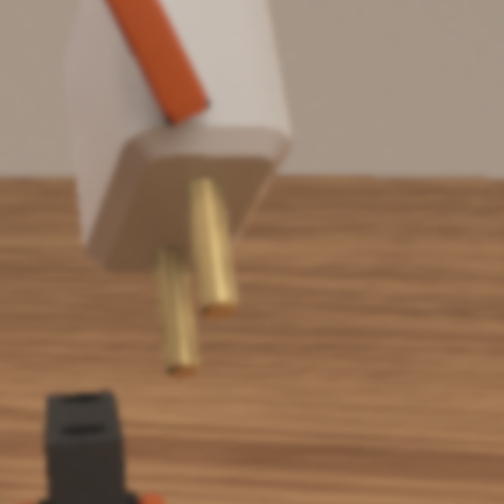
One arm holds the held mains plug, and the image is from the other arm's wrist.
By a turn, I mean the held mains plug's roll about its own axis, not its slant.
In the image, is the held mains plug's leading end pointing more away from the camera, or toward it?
Toward
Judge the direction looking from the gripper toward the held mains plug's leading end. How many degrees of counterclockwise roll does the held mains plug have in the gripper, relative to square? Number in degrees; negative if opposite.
14
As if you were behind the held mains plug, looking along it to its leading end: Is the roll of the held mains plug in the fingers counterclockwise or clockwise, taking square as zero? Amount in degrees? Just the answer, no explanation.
Counterclockwise, 14°
